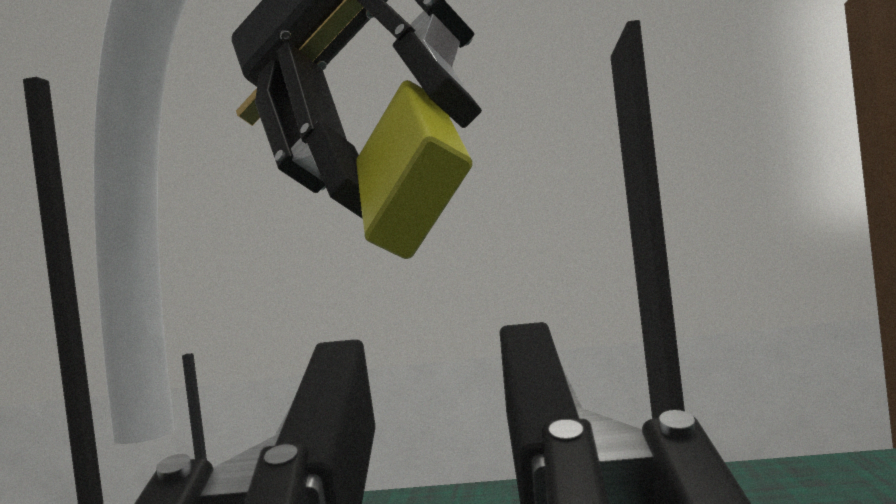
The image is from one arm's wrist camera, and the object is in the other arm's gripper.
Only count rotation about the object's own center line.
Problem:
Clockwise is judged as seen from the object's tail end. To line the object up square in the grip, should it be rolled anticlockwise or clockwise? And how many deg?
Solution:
14.0° anticlockwise
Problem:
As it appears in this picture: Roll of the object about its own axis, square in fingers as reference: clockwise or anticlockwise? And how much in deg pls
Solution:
14.0° anticlockwise
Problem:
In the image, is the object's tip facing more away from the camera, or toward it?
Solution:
toward
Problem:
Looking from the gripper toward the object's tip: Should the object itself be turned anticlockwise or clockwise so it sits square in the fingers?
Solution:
anticlockwise
